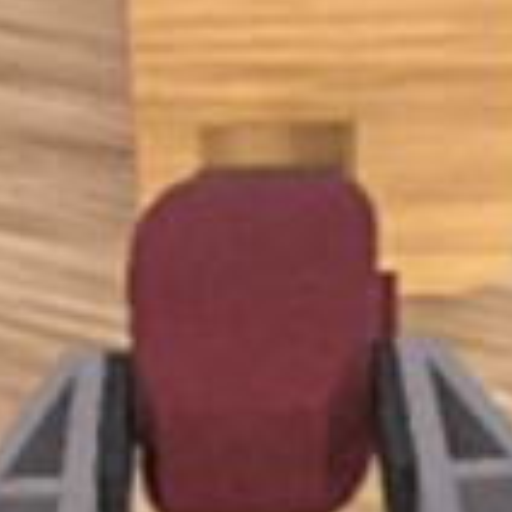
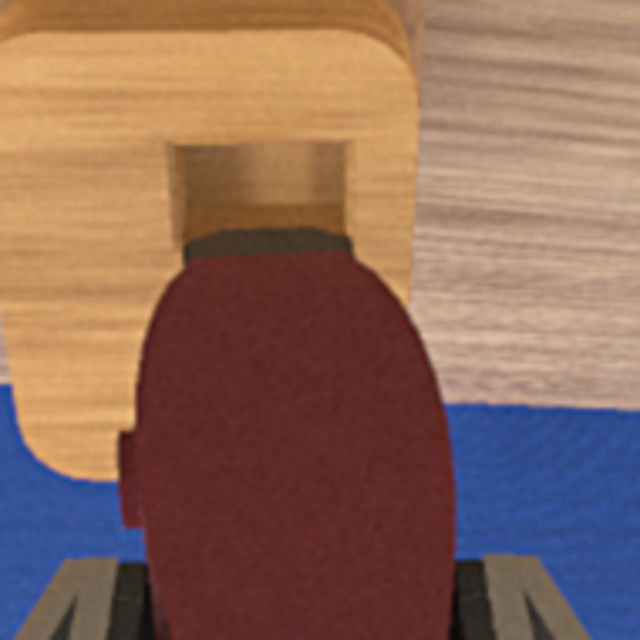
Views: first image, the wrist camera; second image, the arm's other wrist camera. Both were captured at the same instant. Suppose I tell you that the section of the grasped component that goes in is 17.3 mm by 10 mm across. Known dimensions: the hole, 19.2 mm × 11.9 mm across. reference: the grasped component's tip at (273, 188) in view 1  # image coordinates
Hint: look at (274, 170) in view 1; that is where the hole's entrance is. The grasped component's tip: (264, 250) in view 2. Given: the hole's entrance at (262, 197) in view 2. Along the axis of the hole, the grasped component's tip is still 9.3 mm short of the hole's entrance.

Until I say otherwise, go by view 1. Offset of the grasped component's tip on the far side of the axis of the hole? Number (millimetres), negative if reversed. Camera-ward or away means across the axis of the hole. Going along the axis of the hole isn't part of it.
-2
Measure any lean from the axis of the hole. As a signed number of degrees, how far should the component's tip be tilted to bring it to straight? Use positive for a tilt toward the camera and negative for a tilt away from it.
+3°
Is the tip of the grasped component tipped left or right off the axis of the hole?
Right
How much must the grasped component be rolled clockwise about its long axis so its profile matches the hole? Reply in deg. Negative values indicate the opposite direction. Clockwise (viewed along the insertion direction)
0
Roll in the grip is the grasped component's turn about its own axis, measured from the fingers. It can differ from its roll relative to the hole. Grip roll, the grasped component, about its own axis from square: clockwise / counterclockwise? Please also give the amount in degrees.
0 degrees
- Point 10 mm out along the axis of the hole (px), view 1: (277, 203)
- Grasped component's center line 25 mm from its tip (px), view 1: (264, 269)
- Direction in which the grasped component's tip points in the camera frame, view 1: [0.05, -0.44, 0.89]
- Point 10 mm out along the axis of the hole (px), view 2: (260, 239)
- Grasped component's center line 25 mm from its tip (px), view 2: (279, 390)
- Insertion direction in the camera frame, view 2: [-0.01, -0.64, 0.77]
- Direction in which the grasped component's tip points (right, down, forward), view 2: [-0.08, -0.68, 0.73]
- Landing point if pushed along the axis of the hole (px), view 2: (266, 211)
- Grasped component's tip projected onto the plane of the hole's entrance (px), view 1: (271, 158)
